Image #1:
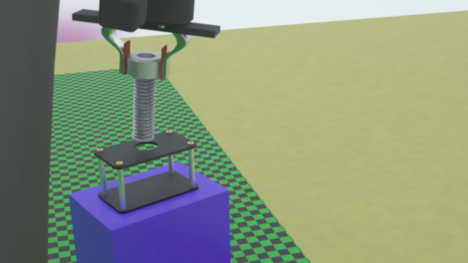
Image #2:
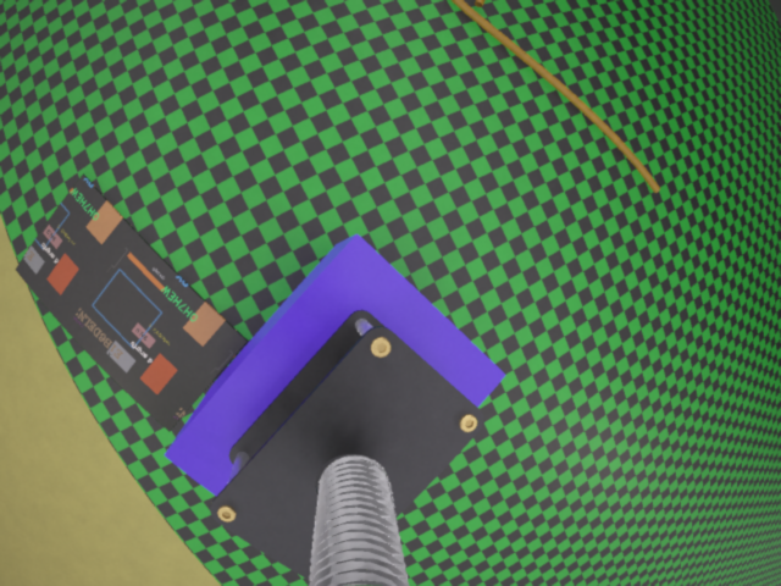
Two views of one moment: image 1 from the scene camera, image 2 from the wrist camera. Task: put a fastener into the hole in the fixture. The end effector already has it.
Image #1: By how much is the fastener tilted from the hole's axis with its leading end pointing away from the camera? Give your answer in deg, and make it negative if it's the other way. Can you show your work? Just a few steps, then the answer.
If it were straight, the fastener would be seen about 69° from end-on
It's seen about 67° from end-on
Its back end leans 69 - 67 = 2° nearer to the camera, so its leading end points further from the camera
Final answer: +2
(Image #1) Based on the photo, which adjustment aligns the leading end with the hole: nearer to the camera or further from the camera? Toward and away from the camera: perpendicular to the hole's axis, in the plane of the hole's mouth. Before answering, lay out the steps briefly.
Image #1: leading end at (143, 137), hole at (146, 145)
Image #2: leading end at (354, 484), hole at (349, 484)
Let g be the gap along the axis, d the offset away from image #1's camera, and s the offset to the right in image #1
s ≈ -2.2 mm
In image #1 it looks 7.0 mm out along the axis: 0.93 g + 0.37 d = 7.0
In image #2 it looks 0.3 mm out along the axis: 0.49 g + 0.86 d + 0.15 s = 0.3
Solving: g = 9.4 mm, d = -4.6 mm
Final answer: further
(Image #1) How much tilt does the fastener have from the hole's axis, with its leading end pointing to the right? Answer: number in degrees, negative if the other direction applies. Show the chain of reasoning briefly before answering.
Leading end at (143, 137)
50 mm back along its center line: (145, 84)
If it were straight, that would be at (139, 83)
The difference has a component of 5.8 px to the right
At about 1.18 px/mm, that's 5.8 / 1.18 = 4.9 mm
Its back end leans asin(4.9 / 50) = 6° that way, so its leading end points to the left
Final answer: -6
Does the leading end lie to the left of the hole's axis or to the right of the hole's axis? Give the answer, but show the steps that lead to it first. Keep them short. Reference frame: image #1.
Leading end at (143, 137), hole at (146, 145)
Gap along the axis ≈ 9.5 mm
Pushed straight in, it lands at (143, 147)
Its miss has a component of 2.5 px to the left
Scale that way ≈ 1.13 px/mm
Offset = 2.5 / 1.13 = 2.2 mm
Final answer: left
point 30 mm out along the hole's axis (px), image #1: (144, 114)
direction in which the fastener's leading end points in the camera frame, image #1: [-0.08, 0.93, 0.37]
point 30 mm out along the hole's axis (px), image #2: (363, 540)
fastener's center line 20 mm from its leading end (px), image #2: (356, 523)
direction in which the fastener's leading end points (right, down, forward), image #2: [-0.08, -0.08, 0.99]
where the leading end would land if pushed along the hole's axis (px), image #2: (351, 469)
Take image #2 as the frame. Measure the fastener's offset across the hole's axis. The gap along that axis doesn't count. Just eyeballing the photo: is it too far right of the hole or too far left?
It's too far right.
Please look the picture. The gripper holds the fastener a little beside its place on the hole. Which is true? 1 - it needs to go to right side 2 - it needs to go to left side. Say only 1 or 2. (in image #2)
2
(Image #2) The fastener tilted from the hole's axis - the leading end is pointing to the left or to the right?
right
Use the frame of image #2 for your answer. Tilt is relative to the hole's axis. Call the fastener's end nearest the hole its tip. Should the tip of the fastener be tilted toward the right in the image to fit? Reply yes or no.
no
